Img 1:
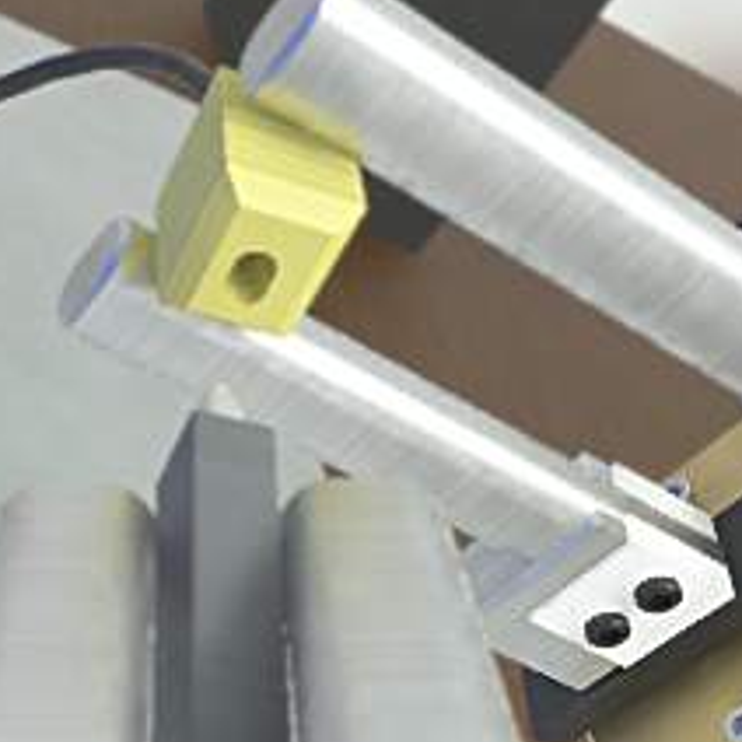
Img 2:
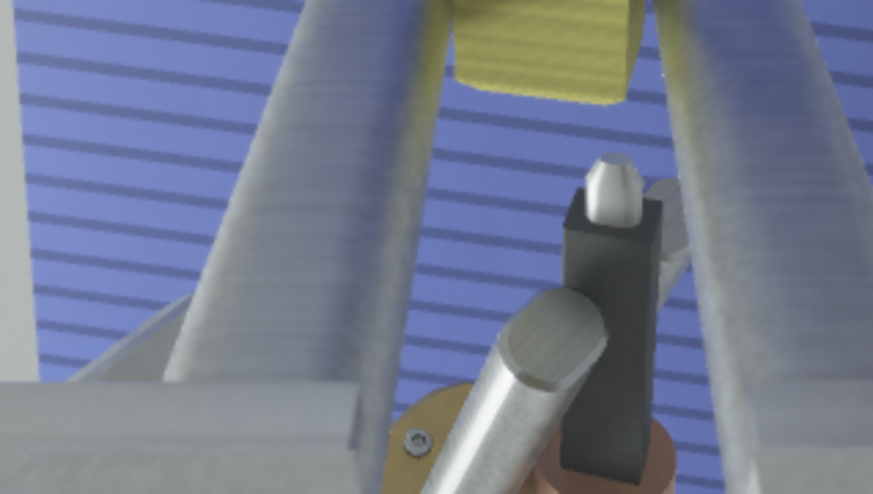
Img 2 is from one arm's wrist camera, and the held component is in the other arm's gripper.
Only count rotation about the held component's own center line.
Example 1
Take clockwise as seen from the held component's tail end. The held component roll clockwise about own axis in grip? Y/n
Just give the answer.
Yes

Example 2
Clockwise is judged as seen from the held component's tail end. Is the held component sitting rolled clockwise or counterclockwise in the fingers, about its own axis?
Clockwise

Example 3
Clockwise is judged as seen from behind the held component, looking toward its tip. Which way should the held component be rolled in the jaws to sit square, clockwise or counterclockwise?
Counterclockwise
